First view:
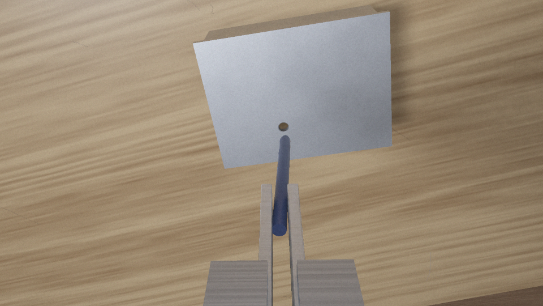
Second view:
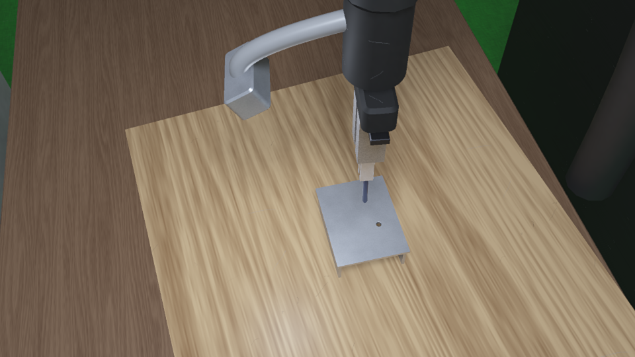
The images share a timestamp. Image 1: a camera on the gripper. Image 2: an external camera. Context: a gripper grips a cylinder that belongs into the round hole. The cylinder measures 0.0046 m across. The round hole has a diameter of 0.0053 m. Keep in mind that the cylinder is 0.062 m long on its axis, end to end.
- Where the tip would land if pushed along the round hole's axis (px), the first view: (283, 99)
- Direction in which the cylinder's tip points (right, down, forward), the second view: [0.04, 0.54, 0.84]

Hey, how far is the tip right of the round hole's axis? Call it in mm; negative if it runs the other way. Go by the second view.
-15.5

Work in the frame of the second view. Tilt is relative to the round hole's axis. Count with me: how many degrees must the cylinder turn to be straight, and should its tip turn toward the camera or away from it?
4 degrees, toward the camera.
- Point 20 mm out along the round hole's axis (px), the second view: (380, 213)
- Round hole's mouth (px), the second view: (378, 224)
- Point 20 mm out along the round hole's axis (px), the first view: (284, 145)
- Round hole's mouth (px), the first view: (283, 127)
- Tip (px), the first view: (285, 137)
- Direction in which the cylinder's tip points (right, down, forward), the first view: [0.06, -0.48, 0.88]
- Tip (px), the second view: (364, 201)
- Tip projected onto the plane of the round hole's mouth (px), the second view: (362, 225)
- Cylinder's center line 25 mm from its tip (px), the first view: (283, 167)

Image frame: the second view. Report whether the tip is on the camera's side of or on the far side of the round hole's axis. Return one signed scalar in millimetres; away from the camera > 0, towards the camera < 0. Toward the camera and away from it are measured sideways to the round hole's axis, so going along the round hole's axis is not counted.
-3.7
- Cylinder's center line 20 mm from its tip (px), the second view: (365, 190)
